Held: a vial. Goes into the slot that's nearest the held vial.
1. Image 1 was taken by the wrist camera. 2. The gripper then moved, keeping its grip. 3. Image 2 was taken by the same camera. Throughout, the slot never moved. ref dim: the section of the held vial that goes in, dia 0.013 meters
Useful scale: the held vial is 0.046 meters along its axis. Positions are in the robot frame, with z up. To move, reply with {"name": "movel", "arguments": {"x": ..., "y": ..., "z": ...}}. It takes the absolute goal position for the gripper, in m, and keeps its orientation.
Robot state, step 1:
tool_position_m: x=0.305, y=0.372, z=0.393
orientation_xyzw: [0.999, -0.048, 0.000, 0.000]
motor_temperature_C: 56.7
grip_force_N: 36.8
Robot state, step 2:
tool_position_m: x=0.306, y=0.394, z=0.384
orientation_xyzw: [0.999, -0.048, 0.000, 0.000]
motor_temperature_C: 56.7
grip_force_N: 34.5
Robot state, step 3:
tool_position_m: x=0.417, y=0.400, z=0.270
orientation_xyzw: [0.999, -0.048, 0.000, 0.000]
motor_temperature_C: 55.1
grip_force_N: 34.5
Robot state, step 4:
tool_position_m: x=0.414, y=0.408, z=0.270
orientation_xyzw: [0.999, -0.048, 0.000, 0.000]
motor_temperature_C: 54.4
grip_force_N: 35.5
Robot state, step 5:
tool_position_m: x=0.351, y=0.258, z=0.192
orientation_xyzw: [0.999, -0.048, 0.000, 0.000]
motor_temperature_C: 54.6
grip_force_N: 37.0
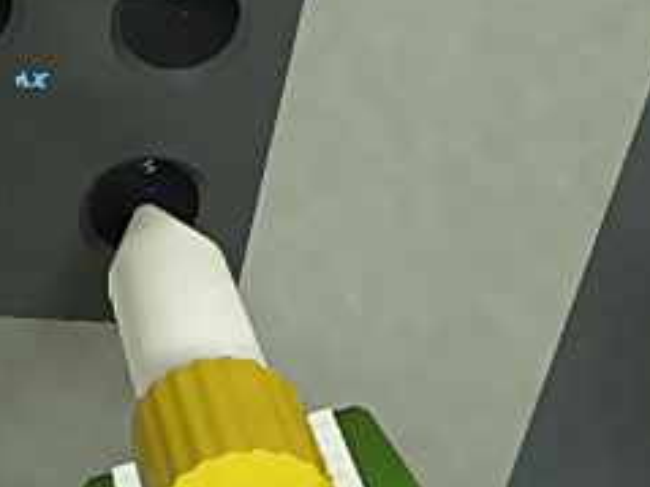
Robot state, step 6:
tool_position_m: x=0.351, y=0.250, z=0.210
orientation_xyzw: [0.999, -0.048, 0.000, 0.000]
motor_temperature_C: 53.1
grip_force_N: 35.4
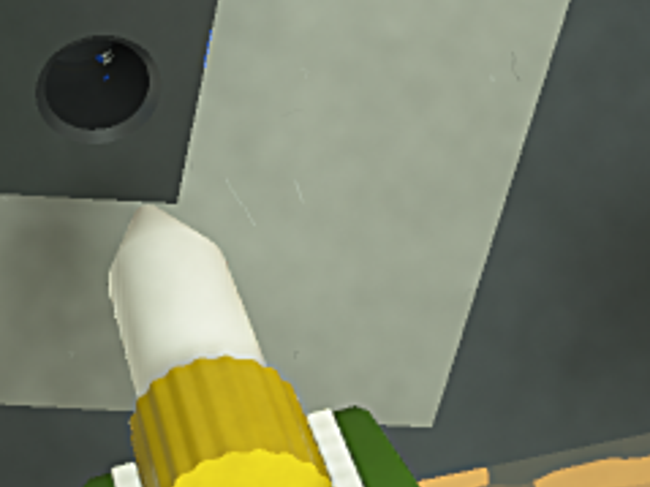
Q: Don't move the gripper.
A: {"name": "movel", "arguments": {"x": 0.351, "y": 0.250, "z": 0.210}}

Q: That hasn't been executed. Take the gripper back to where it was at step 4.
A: {"name": "movel", "arguments": {"x": 0.414, "y": 0.408, "z": 0.270}}
